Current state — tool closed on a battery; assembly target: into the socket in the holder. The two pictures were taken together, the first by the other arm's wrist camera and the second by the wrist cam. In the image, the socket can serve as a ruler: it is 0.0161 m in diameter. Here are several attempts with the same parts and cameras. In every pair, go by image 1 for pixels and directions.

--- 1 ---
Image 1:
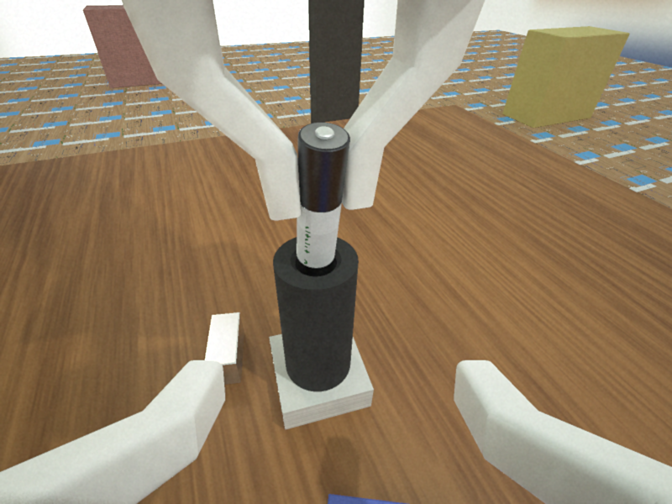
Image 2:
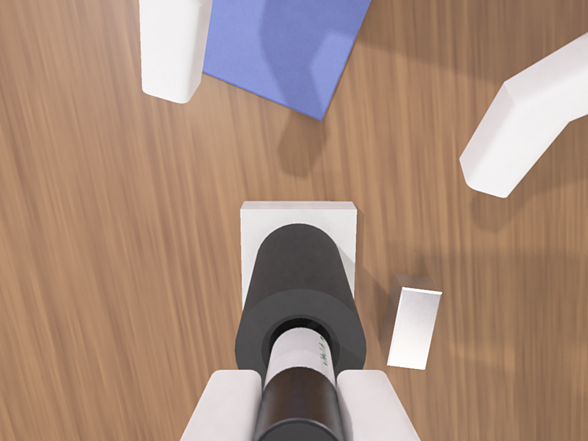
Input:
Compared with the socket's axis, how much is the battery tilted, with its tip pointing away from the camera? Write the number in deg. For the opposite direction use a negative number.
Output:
10

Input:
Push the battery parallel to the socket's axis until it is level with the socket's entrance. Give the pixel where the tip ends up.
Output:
(315, 259)

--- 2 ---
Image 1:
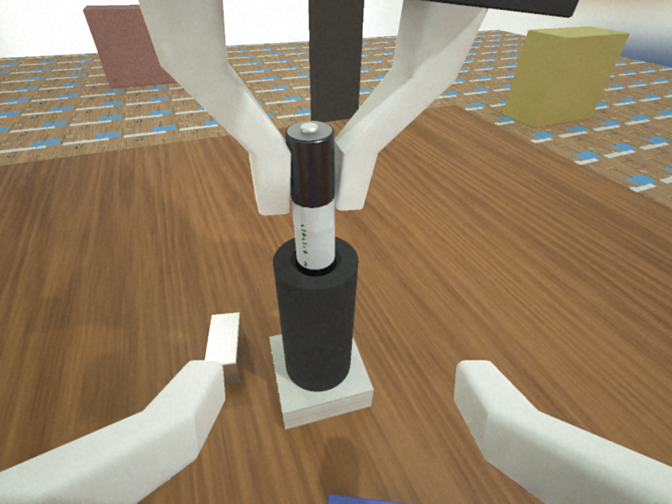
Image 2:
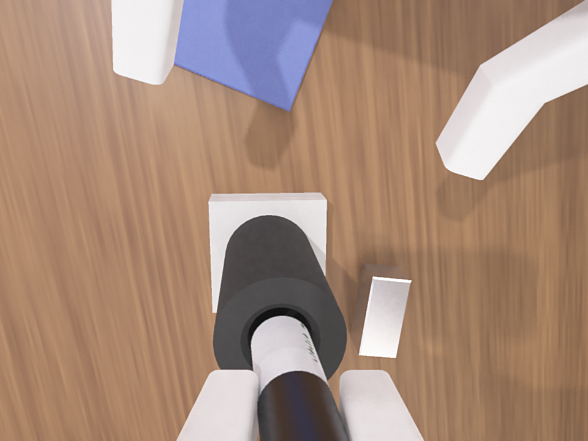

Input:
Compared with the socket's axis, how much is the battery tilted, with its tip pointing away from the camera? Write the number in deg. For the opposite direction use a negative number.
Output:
3

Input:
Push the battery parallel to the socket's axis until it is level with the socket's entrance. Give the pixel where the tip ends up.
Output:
(315, 258)

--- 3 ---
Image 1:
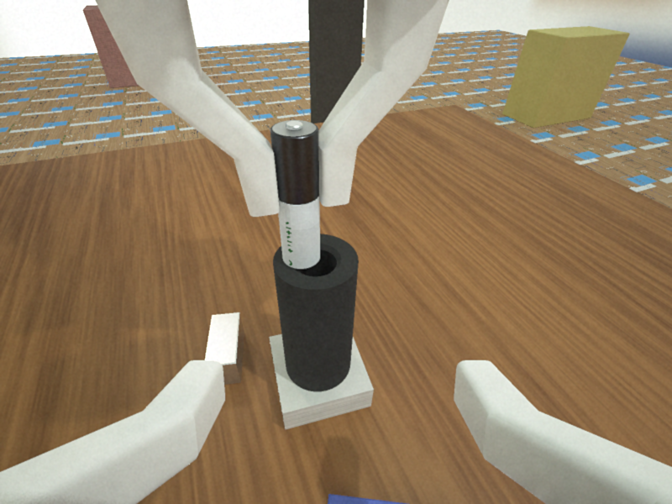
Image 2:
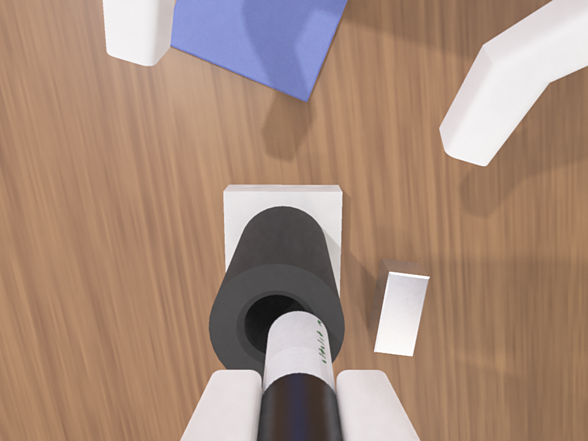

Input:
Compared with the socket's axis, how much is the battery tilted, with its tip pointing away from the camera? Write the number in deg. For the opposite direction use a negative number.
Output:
0

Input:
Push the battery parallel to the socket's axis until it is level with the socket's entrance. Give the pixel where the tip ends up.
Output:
(301, 257)
